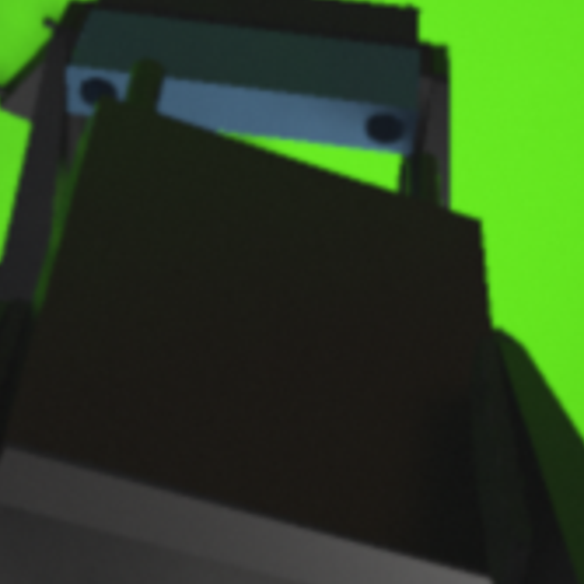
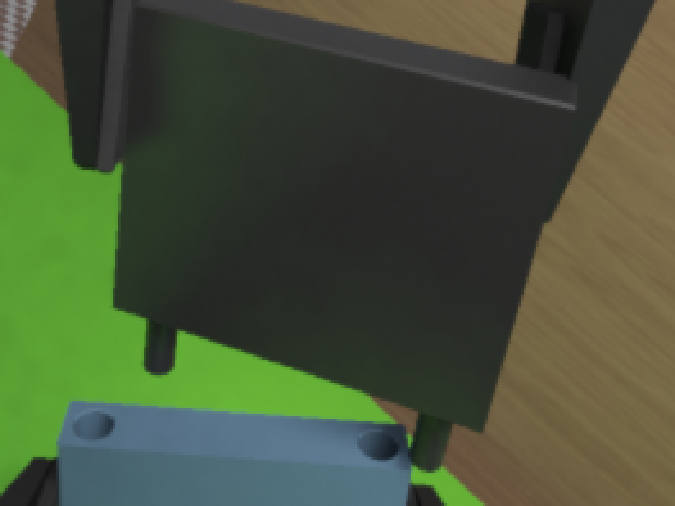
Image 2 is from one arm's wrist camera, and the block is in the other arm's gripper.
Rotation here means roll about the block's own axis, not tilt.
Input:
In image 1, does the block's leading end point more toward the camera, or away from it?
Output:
Away
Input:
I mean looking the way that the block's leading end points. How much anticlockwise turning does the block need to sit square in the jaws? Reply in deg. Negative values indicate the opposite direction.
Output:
18.0
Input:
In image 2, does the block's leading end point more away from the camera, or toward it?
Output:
Away
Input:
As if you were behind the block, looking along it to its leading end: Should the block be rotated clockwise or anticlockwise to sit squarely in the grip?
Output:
Anticlockwise
